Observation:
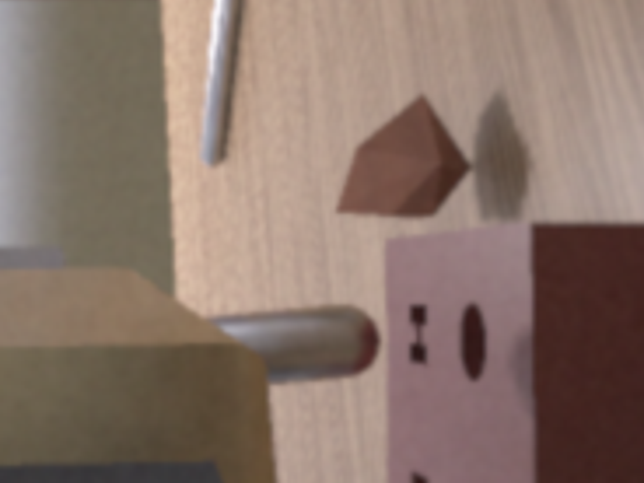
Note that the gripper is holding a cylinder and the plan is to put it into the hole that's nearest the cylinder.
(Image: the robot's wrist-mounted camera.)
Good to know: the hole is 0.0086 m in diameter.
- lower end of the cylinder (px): (378, 337)
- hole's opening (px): (472, 341)
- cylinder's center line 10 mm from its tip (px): (286, 346)
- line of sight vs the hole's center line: 71.3 deg
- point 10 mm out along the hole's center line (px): (378, 341)
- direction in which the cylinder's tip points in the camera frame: [0.99, -0.11, -0.06]
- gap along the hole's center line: 9.6 mm
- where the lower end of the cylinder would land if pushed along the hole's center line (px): (468, 338)
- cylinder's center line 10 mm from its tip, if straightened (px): (286, 336)
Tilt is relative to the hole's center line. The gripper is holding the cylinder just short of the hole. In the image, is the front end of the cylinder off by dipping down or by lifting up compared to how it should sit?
up
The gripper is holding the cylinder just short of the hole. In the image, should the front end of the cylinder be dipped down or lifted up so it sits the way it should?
down
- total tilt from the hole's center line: 6.6 deg
